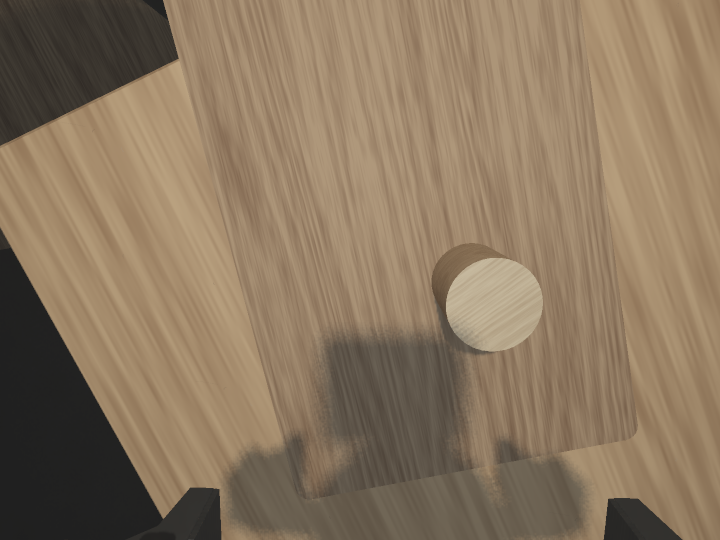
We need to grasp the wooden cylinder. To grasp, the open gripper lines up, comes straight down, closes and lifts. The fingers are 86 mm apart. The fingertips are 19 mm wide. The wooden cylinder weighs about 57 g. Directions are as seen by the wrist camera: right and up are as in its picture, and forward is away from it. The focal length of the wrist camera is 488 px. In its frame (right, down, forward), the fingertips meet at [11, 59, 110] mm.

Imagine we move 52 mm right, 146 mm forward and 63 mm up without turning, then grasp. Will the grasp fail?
No

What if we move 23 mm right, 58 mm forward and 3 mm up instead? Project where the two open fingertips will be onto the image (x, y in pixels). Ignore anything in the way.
[336, 429] and [586, 435]

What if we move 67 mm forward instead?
[273, 428] and [510, 434]

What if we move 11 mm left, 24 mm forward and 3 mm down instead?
[207, 490] and [520, 498]

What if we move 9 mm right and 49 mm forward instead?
[291, 446] and [556, 452]

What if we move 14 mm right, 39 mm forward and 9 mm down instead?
[303, 488] and [587, 495]
